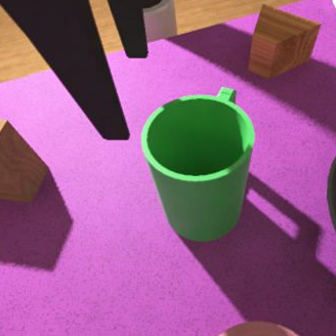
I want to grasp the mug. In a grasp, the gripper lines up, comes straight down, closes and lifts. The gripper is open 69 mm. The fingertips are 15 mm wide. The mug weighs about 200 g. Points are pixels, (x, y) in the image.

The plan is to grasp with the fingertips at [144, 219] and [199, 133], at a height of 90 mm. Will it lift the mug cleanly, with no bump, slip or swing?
Yes.
